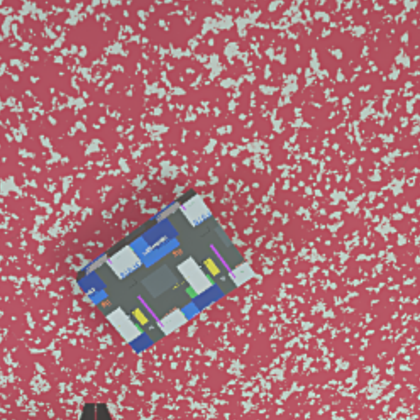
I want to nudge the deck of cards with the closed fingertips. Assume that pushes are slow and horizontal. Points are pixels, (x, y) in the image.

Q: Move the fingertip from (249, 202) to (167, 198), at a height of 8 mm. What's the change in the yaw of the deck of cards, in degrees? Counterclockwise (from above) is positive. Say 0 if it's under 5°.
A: 23

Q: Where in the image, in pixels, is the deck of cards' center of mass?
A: (164, 273)

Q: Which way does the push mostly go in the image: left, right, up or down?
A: left
